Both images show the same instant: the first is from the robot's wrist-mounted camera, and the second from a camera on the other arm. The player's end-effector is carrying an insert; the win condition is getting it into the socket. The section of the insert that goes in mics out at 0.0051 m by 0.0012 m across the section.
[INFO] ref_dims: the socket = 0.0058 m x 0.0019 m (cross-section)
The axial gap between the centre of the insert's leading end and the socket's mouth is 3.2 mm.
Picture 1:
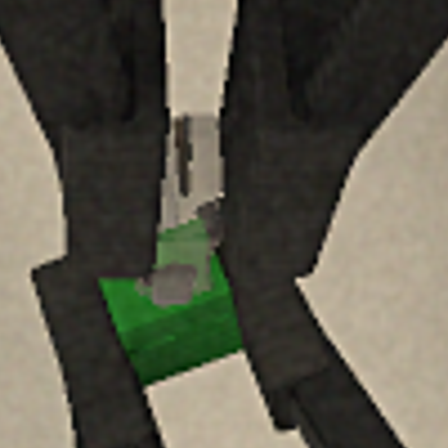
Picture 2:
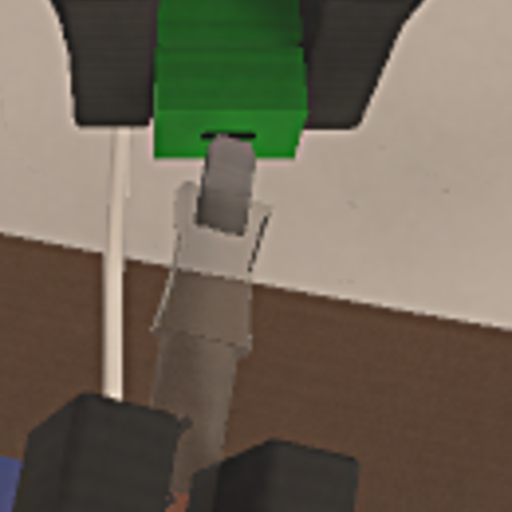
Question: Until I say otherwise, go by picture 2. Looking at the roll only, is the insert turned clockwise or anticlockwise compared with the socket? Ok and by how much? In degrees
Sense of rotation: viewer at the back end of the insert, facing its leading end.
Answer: Can't tell exactly from this view: somewhere between 21 deg clockwise and 8 deg anticlockwise. A closer look or another angle would help.
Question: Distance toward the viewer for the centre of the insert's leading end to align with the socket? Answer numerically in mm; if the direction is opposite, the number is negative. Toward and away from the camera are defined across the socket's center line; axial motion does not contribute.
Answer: -5.3
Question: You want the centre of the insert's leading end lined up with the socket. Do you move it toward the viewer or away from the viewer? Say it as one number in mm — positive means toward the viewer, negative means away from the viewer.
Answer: -5.3
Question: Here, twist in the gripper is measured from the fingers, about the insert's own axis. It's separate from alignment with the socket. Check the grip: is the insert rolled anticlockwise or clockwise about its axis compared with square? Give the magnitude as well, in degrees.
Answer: Can't tell exactly from this view: somewhere between 19 deg clockwise and 9 deg anticlockwise. A closer look or another angle would help.
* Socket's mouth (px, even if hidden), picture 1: (159, 274)
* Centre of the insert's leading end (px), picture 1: (171, 302)
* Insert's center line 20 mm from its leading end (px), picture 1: (181, 230)
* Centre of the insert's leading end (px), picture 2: (233, 140)
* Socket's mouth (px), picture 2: (228, 136)
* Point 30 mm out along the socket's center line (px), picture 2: (239, 424)
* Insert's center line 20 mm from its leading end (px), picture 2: (202, 333)
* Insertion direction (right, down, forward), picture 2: [0.00, -0.89, 0.45]
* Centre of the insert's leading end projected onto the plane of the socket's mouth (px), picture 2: (232, 111)
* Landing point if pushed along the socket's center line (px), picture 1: (174, 311)
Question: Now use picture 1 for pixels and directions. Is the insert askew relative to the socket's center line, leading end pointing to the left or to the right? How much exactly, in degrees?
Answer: 11 deg left
